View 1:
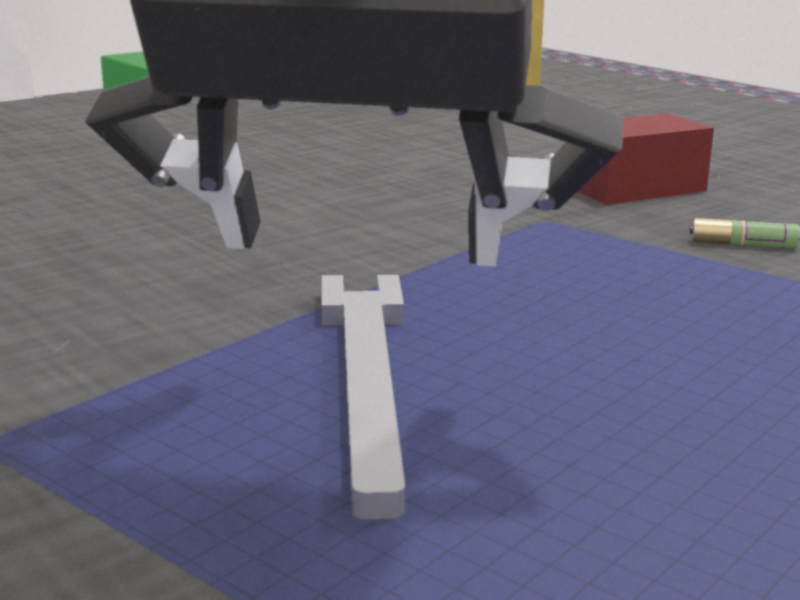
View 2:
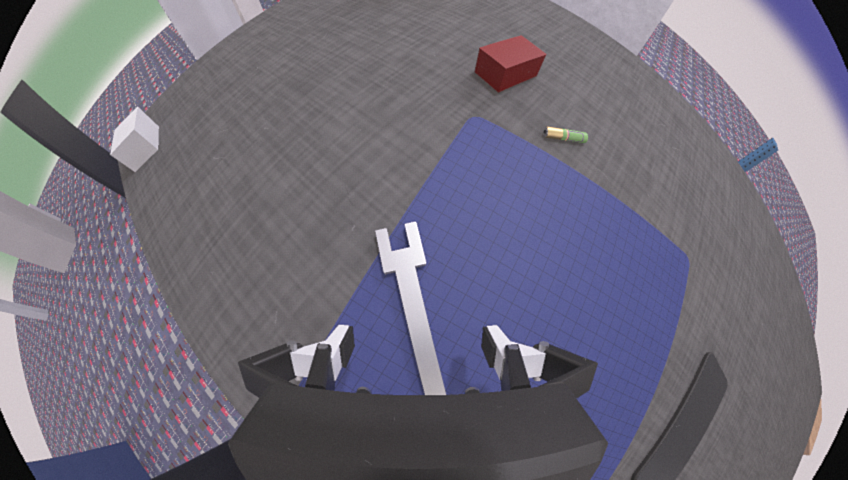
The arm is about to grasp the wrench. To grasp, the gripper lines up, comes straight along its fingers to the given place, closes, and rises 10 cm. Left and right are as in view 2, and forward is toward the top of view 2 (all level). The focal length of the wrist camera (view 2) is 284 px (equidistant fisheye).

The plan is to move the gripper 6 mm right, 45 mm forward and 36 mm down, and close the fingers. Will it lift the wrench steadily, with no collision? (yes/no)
no

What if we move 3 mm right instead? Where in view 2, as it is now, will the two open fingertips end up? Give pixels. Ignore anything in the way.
[360, 336] and [487, 336]

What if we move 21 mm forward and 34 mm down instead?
[366, 301] and [469, 301]

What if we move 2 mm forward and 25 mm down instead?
[363, 330] and [472, 330]

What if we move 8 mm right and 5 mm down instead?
[370, 335] and [493, 334]
